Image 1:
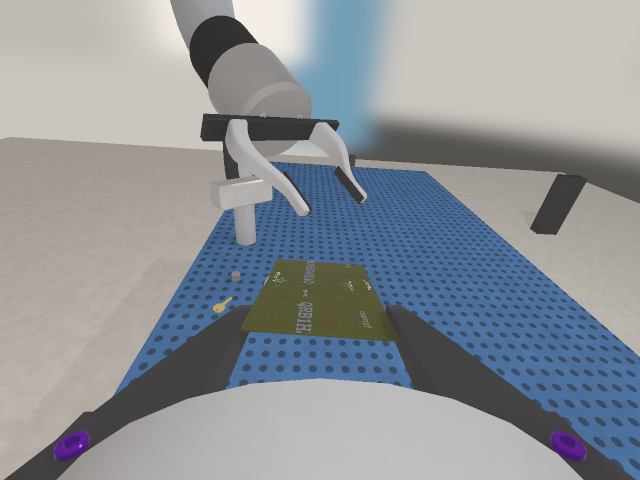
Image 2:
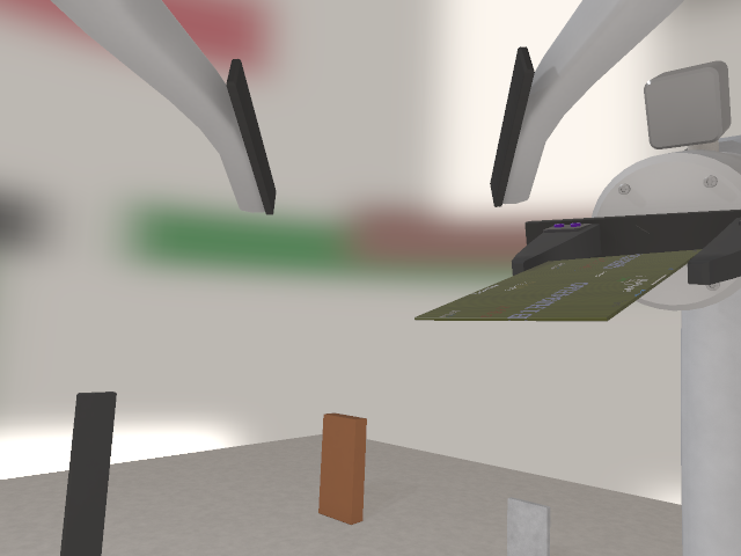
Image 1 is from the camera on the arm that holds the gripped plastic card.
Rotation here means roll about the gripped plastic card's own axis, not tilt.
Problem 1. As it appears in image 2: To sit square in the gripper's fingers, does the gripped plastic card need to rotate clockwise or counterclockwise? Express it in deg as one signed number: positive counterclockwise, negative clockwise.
-4
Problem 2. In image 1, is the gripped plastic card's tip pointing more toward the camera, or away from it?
away
